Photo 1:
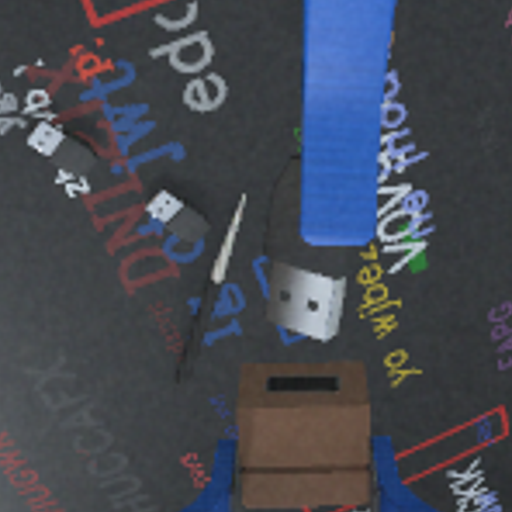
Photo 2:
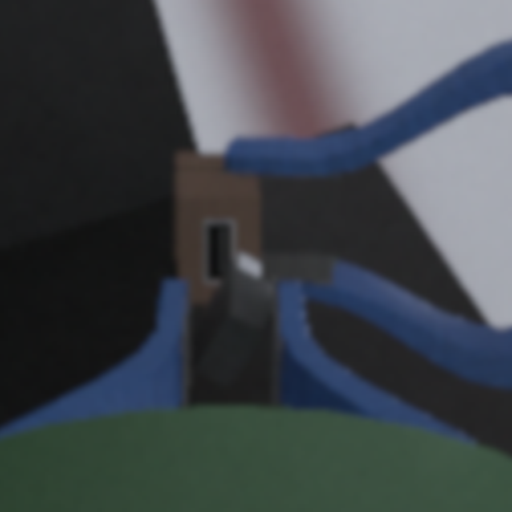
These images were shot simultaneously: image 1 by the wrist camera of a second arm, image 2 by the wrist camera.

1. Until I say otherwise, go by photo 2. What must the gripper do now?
Tilt the grasped USB drive's rear end 3° right and 9° away from the camera, pivoting on its leading end. Turn it 30° counterclockwise, as seen from its rear end. Shift the grasped USB drive 1.8 mm left. Then slide it straight in.
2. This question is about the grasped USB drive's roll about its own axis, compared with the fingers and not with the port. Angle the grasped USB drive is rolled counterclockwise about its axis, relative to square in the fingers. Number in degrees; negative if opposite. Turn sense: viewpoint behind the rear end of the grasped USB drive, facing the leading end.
-30
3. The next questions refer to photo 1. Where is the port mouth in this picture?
[302, 384]
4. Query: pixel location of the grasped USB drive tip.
[300, 327]
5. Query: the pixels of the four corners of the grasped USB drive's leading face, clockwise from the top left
[263, 320], [276, 312], [337, 334], [325, 342]
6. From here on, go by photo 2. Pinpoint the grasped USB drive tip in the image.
[231, 284]
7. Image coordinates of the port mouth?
[218, 251]
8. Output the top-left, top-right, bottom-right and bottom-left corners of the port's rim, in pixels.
[205, 222], [231, 222], [231, 279], [205, 279]
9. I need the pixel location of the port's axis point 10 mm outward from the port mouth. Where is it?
[220, 276]
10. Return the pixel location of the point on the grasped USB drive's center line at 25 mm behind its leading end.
[229, 339]
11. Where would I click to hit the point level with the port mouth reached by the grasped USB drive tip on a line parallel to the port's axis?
[228, 252]
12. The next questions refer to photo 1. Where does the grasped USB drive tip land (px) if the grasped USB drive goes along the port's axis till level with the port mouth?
[301, 389]
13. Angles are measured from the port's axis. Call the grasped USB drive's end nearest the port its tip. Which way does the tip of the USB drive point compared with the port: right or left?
Left
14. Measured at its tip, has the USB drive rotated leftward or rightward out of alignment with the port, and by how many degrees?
Leftward, 9°
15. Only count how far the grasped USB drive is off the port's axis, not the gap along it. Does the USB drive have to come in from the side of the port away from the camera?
No
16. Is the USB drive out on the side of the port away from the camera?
No
